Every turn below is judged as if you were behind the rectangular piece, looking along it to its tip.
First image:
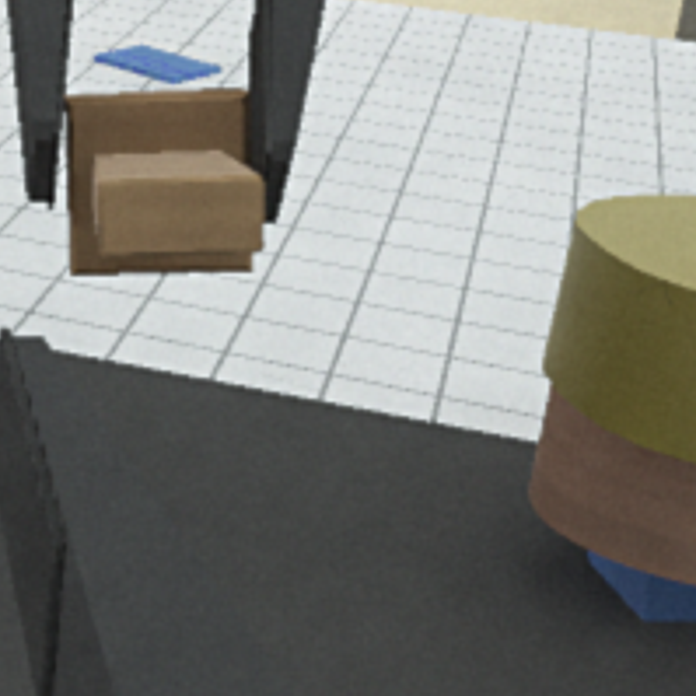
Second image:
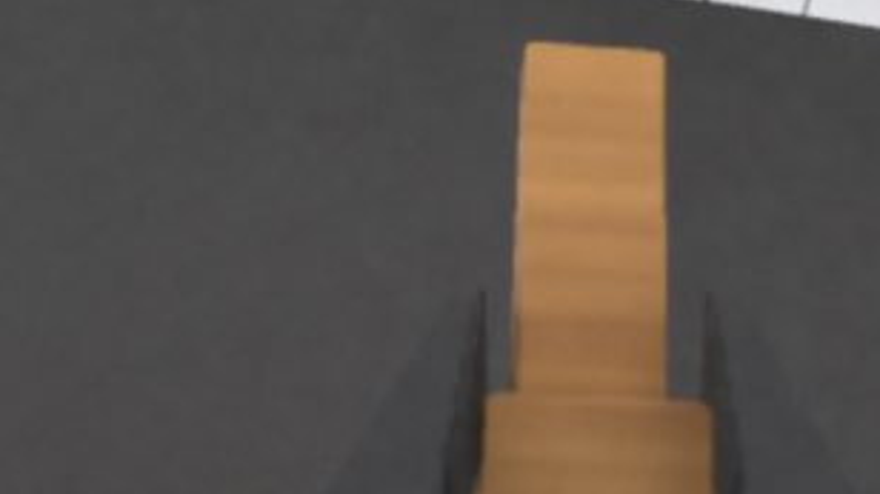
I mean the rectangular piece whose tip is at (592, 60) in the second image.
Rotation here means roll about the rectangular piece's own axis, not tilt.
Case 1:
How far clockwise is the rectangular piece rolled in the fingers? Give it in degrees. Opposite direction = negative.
7.3
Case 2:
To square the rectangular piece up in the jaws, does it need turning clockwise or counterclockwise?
Counterclockwise
